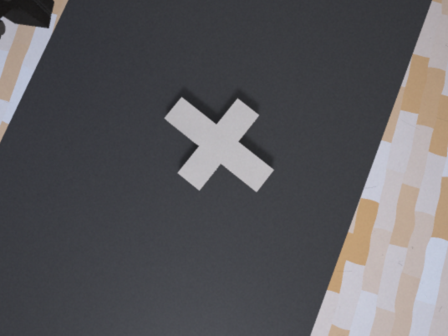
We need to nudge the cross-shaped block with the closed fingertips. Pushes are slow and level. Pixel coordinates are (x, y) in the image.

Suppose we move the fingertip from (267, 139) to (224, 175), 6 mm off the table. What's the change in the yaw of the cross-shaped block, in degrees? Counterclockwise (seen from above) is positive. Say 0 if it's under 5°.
-39
